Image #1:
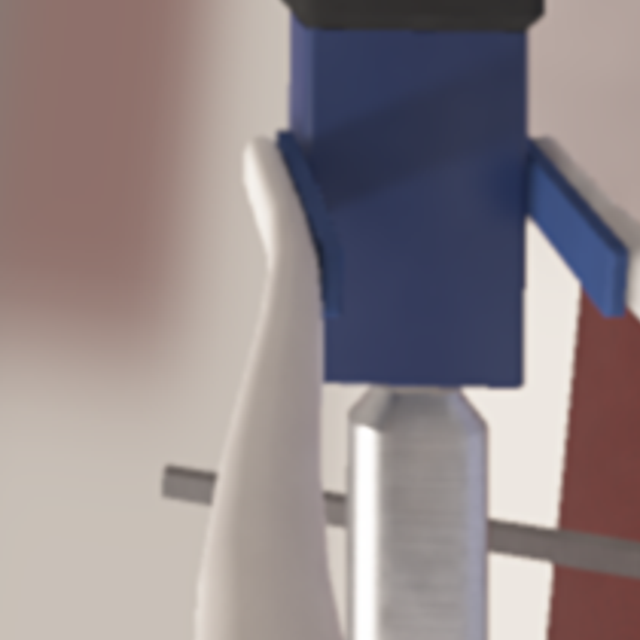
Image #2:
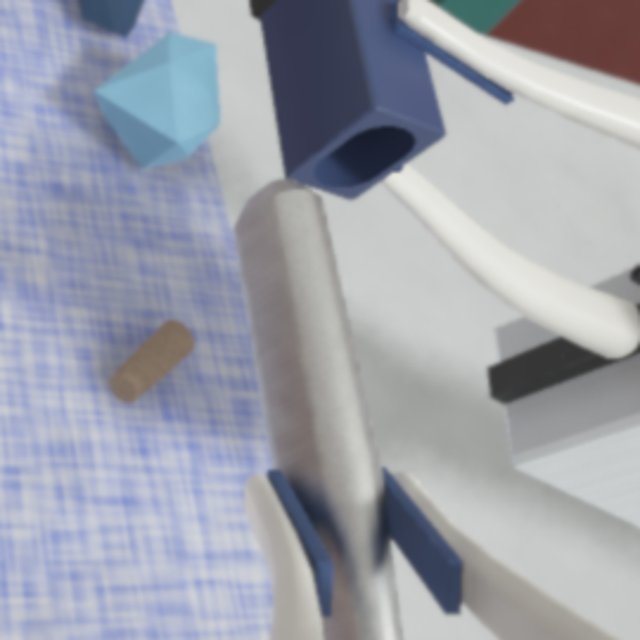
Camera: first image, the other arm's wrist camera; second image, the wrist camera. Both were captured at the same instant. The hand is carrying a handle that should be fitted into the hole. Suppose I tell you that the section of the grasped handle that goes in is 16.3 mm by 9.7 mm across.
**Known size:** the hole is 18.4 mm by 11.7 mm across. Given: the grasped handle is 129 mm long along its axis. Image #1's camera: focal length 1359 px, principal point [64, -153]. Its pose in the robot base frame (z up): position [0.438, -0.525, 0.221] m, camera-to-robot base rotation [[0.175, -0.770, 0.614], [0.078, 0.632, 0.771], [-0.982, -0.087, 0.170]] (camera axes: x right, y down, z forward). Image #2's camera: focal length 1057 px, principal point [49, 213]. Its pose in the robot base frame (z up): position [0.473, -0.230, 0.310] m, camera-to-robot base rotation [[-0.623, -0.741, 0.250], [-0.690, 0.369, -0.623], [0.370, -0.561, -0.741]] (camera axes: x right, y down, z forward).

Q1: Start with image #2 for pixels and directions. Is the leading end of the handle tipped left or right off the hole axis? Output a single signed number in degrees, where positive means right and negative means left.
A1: -2

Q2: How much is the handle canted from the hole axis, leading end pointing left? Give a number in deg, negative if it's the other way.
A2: 2

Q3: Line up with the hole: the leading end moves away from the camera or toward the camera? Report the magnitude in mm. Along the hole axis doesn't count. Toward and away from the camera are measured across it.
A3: Away, 8 mm

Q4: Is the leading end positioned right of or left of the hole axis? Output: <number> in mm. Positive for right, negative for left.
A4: -15

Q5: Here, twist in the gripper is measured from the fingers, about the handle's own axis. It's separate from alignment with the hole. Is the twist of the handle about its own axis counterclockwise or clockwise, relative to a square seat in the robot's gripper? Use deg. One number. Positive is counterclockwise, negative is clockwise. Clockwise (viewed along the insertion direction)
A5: -29

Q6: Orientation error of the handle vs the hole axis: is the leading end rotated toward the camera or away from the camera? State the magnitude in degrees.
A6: Toward, 2°

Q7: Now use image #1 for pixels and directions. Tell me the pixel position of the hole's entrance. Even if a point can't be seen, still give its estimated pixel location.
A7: [399, 358]

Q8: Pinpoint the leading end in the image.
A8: [416, 384]

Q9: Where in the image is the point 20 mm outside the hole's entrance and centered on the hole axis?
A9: [397, 546]

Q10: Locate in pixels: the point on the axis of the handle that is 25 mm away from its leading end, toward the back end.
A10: [416, 601]

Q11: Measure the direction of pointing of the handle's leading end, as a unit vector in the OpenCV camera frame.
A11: [0.01, -1.00, 0.04]

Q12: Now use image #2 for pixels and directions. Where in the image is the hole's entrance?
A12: [363, 158]

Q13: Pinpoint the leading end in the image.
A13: [272, 194]

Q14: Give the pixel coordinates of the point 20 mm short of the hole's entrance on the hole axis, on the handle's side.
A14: [385, 264]

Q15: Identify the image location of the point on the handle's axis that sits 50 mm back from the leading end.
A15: [334, 515]

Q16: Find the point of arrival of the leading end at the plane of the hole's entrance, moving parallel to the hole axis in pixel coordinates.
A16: [265, 147]

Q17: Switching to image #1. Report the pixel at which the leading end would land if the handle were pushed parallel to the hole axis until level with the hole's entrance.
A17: [417, 308]
